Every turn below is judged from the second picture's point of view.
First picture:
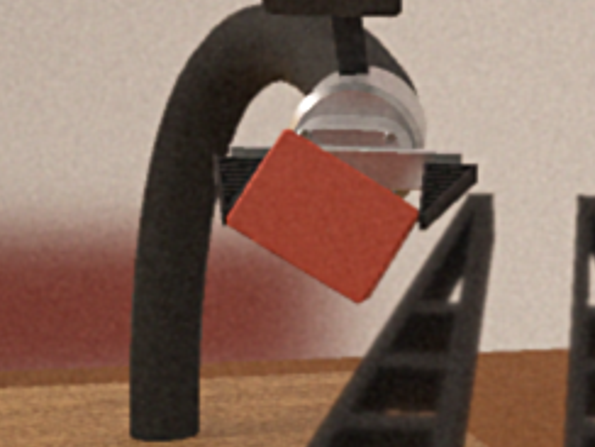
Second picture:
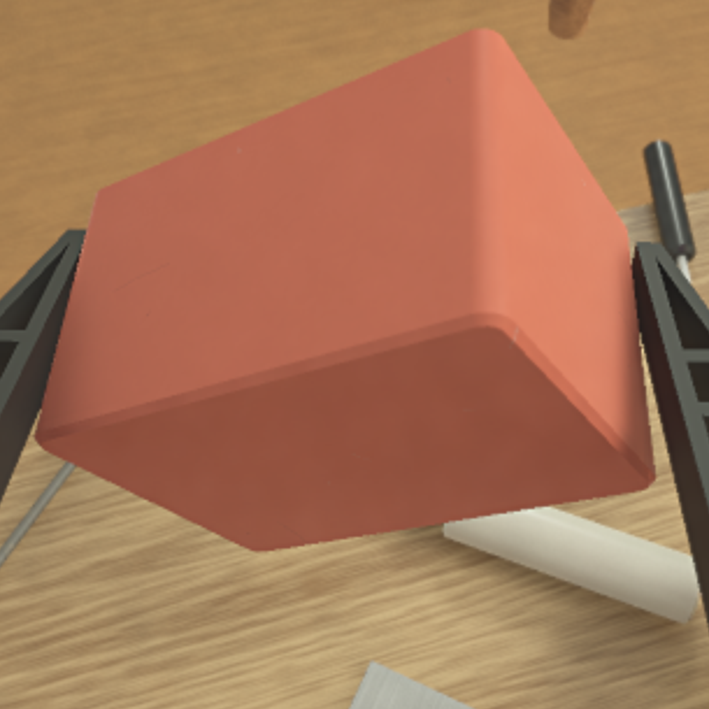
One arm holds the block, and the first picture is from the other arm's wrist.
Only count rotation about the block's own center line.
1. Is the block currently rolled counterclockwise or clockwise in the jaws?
counterclockwise

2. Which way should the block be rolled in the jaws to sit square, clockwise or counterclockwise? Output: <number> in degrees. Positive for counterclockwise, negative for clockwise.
-31
